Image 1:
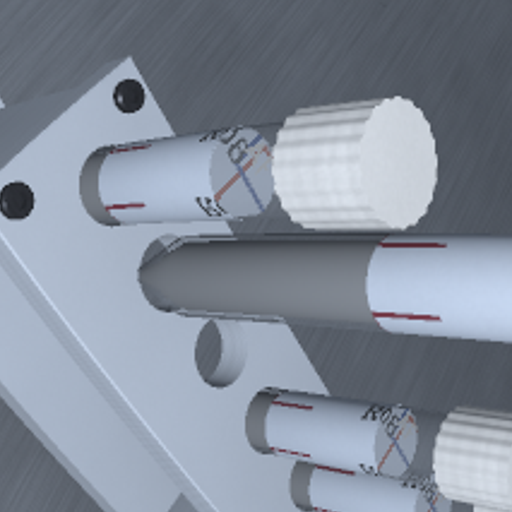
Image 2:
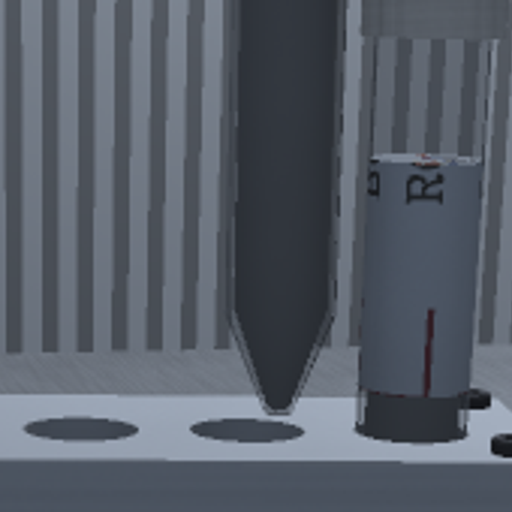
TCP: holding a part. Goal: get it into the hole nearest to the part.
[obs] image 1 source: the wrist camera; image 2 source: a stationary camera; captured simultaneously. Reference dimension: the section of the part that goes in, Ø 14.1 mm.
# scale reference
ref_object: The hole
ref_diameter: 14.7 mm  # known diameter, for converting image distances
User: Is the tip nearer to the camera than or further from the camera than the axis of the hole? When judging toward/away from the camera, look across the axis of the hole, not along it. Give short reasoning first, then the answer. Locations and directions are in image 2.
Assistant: Image 2: tip at (277, 413), hole at (247, 430)
Image 1: tip at (144, 275), hole at (169, 273)
Let g be the gap along the axis, d the offset away from image 2's camera, and s the offset to the right in image 2
s ≈ 3.8 mm
In image 2 it looks 2.3 mm out along the axis: 0.98 g + 0.2 d = 2.3
In image 1 it looks -4.7 mm out along the axis: 0.64 g - 0.62 d - 0.45 s = -4.7
Solving: g = 1.1 mm, d = 6.0 mm
=> Further
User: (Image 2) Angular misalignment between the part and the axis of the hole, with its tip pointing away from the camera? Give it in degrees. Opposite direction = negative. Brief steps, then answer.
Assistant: If it were straight, the part would be seen about 79° from end-on
It's seen about 78° from end-on
Its rear end leans 79 - 78 = 1° nearer to the camera, so its tip points further from the camera
=> 1
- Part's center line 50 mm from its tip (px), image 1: (361, 281)
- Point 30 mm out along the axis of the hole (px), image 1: (284, 276)
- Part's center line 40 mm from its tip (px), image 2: (286, 91)
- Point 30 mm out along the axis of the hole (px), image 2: (254, 188)
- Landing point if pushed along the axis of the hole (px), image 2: (277, 421)
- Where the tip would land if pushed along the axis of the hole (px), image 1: (140, 275)
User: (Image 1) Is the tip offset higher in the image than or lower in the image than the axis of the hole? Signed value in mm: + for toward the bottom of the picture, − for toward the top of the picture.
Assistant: 0.4
